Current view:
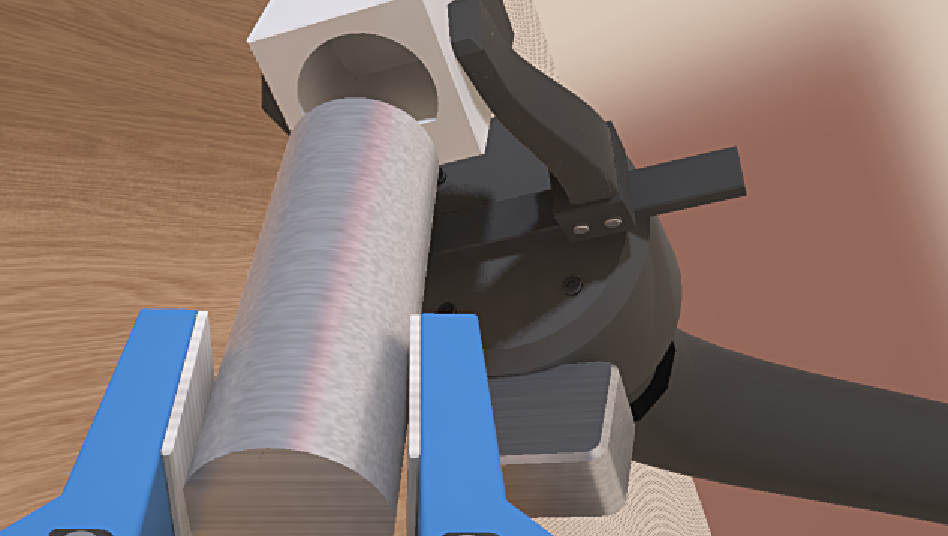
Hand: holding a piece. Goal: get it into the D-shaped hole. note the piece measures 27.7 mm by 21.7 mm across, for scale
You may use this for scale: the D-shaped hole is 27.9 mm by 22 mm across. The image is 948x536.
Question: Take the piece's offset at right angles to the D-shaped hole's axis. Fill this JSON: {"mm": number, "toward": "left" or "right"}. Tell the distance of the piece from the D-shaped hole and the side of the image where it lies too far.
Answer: {"mm": 3.1, "toward": "right"}

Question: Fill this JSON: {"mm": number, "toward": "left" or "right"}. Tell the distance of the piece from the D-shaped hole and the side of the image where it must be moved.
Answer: {"mm": 3.1, "toward": "left"}

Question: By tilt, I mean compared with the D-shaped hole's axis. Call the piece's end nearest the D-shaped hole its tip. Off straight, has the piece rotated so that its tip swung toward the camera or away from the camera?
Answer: Toward the camera

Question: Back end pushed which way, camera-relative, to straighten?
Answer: Toward the camera.

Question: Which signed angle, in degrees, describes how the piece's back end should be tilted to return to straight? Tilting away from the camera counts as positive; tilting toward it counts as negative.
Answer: -3°

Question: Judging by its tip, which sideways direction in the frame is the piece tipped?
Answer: Left

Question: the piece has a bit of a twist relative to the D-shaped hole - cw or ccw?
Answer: cw

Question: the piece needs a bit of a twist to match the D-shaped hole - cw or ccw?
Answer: ccw
